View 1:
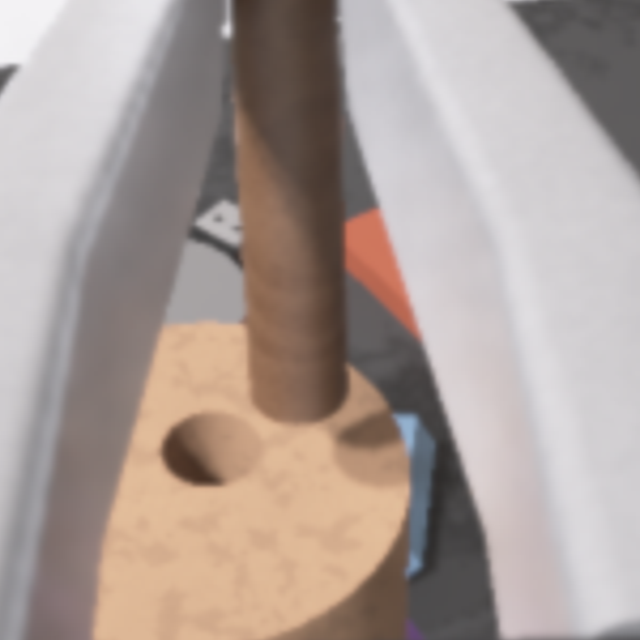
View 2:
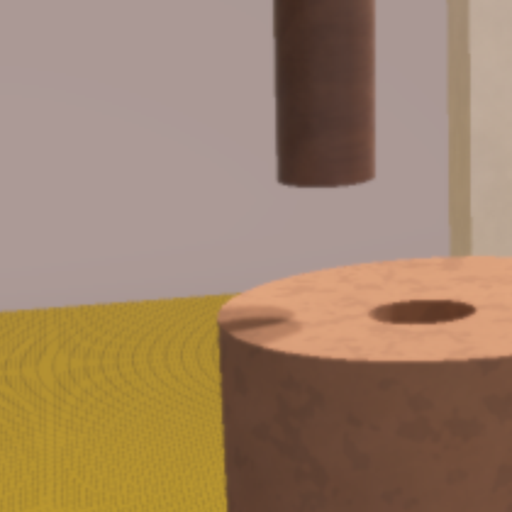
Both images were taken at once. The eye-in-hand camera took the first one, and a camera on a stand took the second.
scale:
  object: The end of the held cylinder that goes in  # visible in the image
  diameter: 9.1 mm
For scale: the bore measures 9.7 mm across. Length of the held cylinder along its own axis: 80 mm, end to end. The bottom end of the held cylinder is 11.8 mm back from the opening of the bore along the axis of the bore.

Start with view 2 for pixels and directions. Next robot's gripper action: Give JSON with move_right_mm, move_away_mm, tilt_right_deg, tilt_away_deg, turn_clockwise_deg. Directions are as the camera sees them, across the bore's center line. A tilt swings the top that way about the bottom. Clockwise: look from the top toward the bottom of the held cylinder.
{"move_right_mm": 8.4, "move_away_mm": -5.1, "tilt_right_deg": -1, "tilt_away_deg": 1, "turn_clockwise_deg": 0}

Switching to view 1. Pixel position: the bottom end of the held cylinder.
(299, 389)

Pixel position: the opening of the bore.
(211, 448)

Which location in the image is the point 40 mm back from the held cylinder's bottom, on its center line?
(284, 9)

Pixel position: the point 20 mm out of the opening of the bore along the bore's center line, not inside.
(204, 283)

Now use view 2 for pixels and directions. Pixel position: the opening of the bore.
(421, 311)

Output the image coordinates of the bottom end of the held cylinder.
(325, 177)

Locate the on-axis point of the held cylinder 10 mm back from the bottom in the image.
(324, 68)

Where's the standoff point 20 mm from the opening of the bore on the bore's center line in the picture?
(418, 90)

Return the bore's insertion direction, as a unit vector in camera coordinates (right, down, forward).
[0.09, 0.94, 0.34]

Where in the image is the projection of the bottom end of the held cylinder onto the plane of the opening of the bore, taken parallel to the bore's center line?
(329, 303)

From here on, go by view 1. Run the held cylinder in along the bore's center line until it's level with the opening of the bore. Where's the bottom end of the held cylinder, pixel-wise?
(300, 486)
